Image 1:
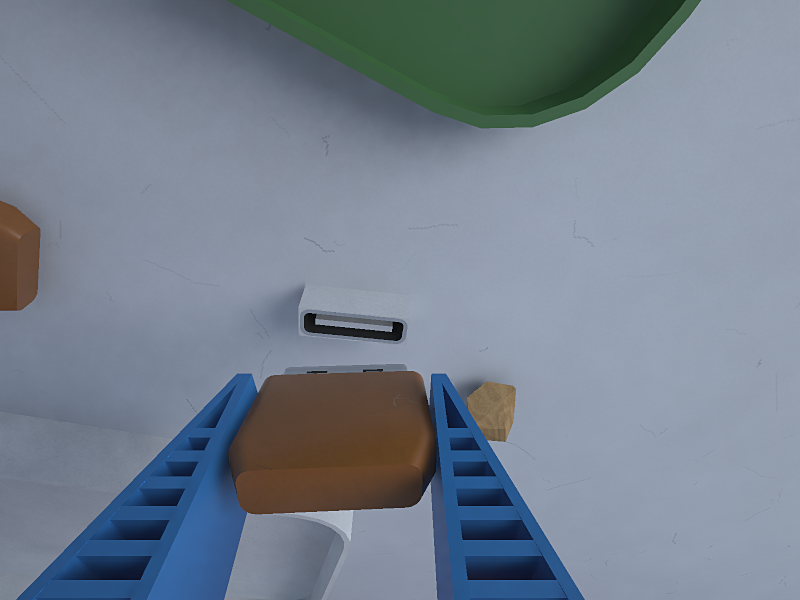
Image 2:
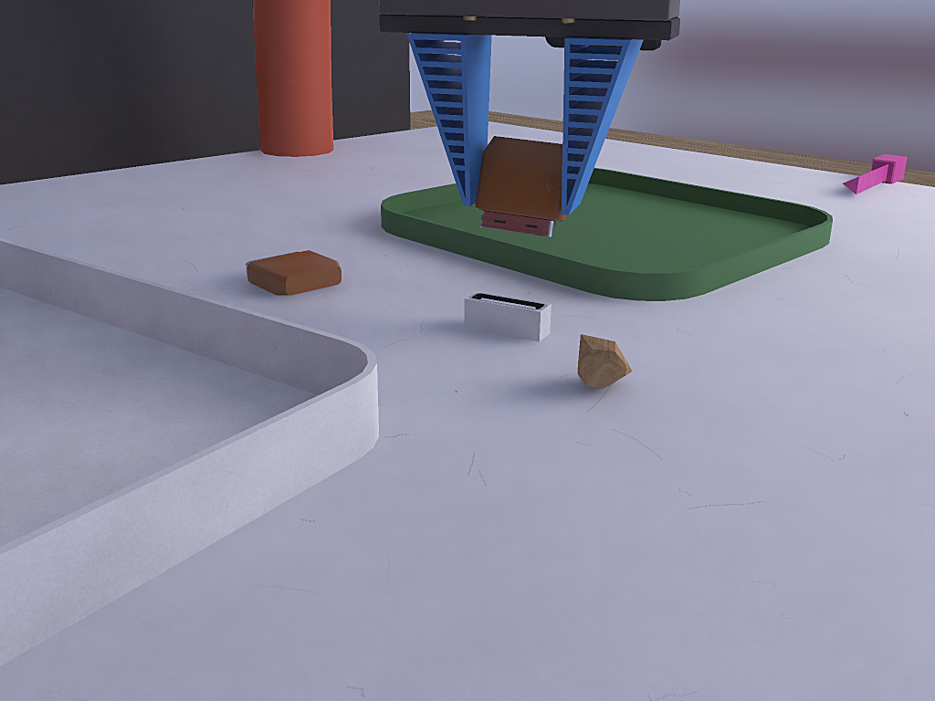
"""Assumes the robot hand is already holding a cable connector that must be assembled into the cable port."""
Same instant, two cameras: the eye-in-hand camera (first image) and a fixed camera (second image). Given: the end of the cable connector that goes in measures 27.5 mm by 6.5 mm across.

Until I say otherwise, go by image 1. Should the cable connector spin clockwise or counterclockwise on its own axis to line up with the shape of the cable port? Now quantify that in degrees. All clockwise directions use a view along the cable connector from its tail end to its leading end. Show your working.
Across its leading end, its midline runs from (285, 379) to (407, 375)
Matched to the cable port, that would run from (285, 372) to (406, 382)
So it's rolled about 7° counterclockwise
Answer: Clockwise, 7°
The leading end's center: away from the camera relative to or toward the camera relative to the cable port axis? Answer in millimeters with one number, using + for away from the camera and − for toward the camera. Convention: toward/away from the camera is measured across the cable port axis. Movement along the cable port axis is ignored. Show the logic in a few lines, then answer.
Image 1: leading end at (346, 377), cable port at (353, 327)
Image 2: leading end at (516, 232), cable port at (507, 301)
Let g be the gap along the axis, d the offset away from image 1's camera, and s the offset to the right in image 1
s ≈ 0.0 mm
In image 1 it looks 11.5 mm out along the axis: 0.63 g + 0.77 d = 11.5
In image 2 it looks 25.5 mm out along the axis: 0.95 g - 0.29 d - 0.14 s = 25.5
Solving: g = 25.1 mm, d = -5.6 mm
Answer: -5.6
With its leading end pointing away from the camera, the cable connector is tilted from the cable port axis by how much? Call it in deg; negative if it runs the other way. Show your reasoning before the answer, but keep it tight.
If it were straight, the cable connector would be seen about 46° from end-on
It's seen about 30° from end-on
Its tail end leans 46 - 30 = 16° toward the camera, so its leading end points away from the camera
Answer: +16
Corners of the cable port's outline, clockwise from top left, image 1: (304, 312), (404, 322), (401, 341), (304, 331)
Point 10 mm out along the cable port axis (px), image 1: (350, 350)
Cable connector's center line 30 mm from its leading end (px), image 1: (333, 473)
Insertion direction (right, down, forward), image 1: [0.00, -0.58, 0.81]
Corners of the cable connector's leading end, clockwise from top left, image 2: (479, 226), (550, 237), (554, 238), (484, 227)
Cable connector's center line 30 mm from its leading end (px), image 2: (529, 150)
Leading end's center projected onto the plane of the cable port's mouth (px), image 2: (514, 297)
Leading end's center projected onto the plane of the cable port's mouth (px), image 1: (356, 311)
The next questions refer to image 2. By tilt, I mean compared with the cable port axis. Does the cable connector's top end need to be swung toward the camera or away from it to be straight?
The top end needs to be swung toward the camera.
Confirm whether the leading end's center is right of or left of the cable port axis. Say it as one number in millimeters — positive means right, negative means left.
+2.6
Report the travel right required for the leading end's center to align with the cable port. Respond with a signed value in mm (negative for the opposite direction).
-2.6
